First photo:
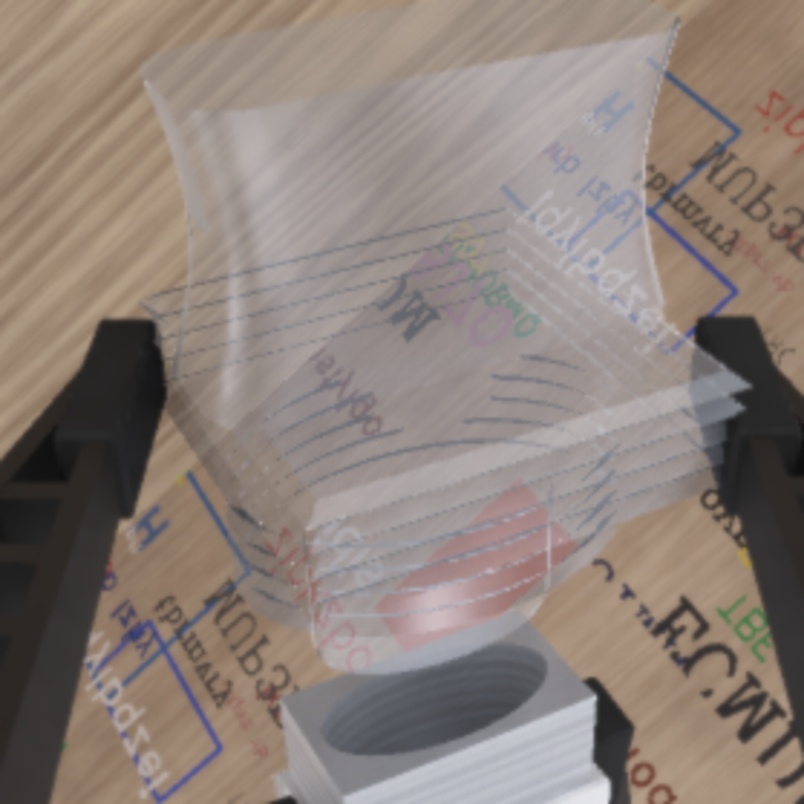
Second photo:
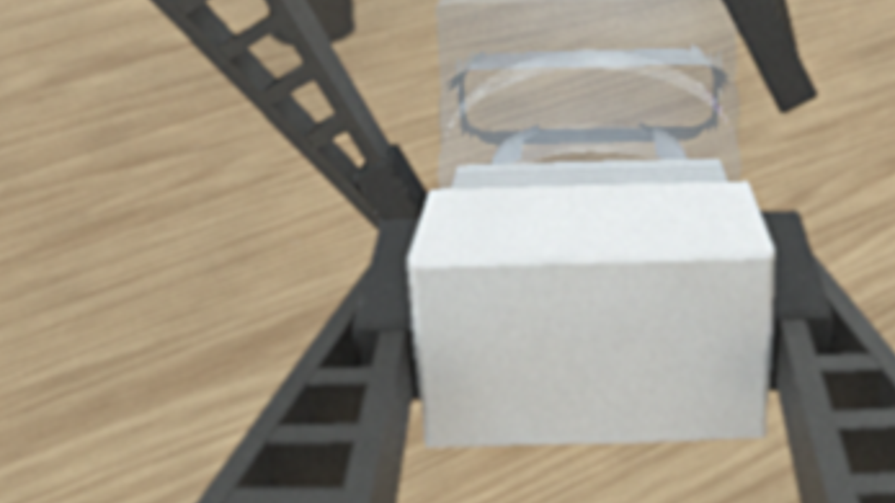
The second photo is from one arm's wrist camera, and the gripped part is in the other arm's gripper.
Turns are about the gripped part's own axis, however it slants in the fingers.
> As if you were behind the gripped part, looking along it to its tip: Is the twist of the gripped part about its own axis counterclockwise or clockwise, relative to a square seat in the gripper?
Counterclockwise
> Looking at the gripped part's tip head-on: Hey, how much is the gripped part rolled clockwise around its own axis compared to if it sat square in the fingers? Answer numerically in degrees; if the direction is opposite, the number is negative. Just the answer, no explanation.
27
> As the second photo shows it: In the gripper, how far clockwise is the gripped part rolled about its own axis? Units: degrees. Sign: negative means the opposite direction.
27
